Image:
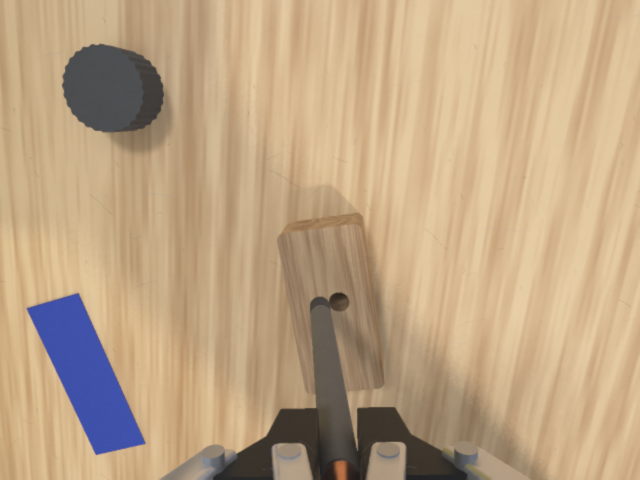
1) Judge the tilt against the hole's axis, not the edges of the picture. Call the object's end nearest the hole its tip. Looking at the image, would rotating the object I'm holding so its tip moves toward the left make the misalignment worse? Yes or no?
Yes
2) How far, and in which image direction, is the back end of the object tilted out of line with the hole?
7° to the right
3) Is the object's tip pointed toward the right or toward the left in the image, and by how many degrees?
Toward the left, 7°
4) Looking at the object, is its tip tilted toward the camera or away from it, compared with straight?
away
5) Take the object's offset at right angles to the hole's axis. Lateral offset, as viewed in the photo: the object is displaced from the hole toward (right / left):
Left
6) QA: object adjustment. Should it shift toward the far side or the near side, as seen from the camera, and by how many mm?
Far side, 2.8 mm
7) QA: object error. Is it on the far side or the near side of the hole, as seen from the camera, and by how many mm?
Near side, 2.8 mm
